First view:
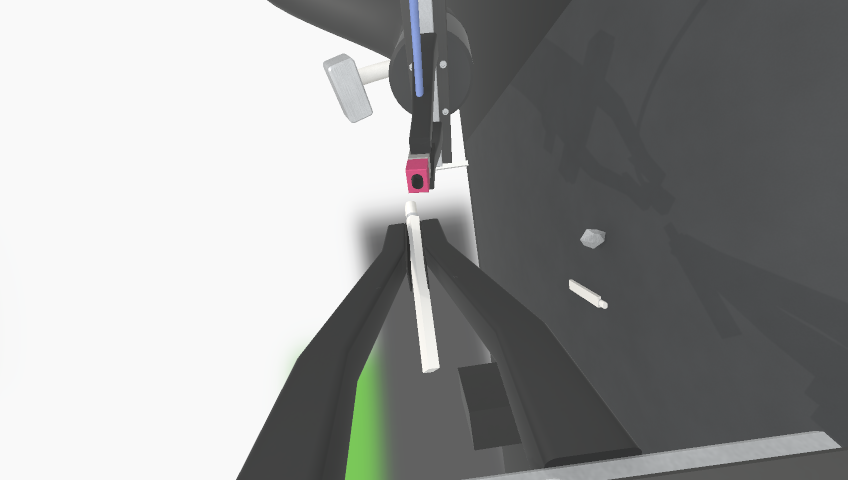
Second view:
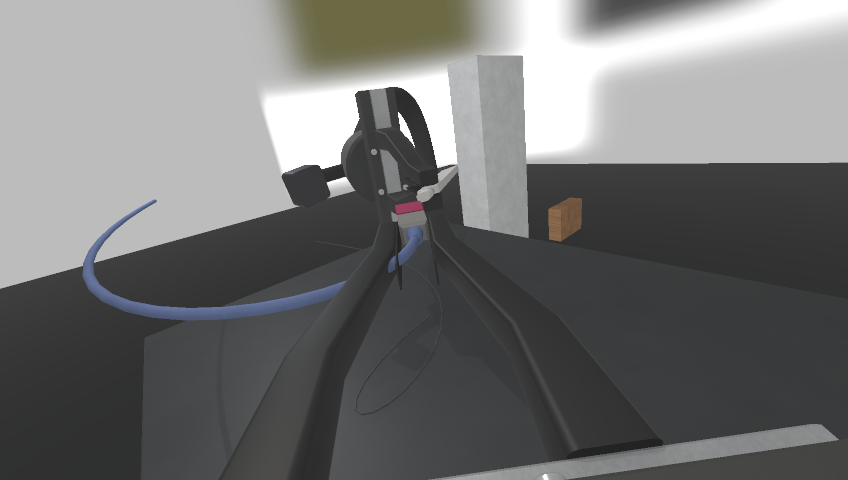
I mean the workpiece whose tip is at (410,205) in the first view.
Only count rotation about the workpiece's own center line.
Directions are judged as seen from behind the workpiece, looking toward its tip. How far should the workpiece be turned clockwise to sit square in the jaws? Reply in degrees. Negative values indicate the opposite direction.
-14

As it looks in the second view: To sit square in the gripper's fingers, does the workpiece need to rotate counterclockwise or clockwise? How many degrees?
clockwise, 14°

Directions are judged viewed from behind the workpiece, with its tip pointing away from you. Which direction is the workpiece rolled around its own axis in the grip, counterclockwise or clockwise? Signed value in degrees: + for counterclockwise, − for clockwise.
-14

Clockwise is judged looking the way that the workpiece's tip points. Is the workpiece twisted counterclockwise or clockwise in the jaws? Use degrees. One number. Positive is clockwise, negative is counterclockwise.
14
